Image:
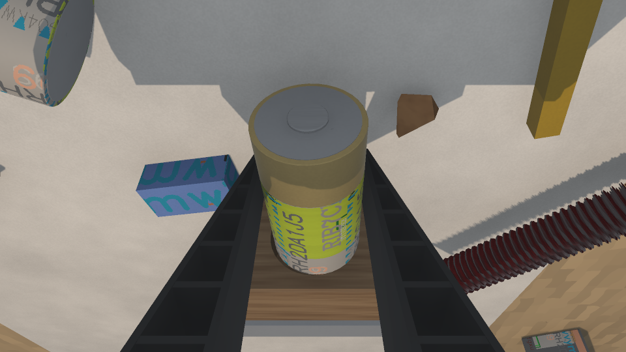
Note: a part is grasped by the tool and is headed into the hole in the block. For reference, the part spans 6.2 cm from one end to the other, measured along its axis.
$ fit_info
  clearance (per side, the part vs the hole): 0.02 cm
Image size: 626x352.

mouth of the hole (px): x=312, y=236
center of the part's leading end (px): x=316, y=236
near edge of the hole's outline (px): x=312, y=275
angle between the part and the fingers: 73 degrees
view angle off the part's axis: 31 degrees
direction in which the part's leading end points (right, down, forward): [0.05, 0.64, 0.76]
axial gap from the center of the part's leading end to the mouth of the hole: 2 mm
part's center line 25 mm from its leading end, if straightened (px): x=317, y=197
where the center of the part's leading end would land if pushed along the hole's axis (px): x=316, y=238
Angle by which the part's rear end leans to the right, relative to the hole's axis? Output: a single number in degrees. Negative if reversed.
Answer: -3
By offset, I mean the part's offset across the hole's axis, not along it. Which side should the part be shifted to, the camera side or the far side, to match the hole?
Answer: The far side, 1 mm.
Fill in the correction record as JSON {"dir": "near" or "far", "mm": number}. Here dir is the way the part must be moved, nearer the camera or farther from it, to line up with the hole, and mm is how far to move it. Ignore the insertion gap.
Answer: {"dir": "far", "mm": 1}
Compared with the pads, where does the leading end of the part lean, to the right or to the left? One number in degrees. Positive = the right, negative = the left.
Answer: 3
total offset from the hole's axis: 2 mm
